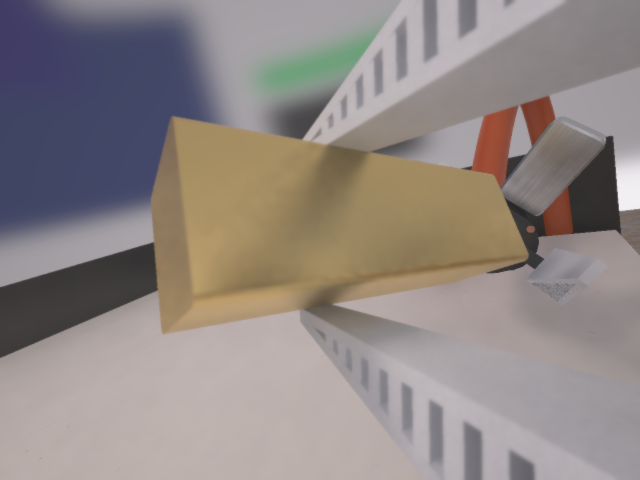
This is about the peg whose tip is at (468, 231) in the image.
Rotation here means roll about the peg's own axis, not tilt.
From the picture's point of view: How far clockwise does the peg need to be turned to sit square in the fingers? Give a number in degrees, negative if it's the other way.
21

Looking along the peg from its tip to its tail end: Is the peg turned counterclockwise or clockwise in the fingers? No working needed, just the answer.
Clockwise

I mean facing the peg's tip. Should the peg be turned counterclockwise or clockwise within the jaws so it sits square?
Counterclockwise

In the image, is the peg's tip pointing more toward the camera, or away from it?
Away
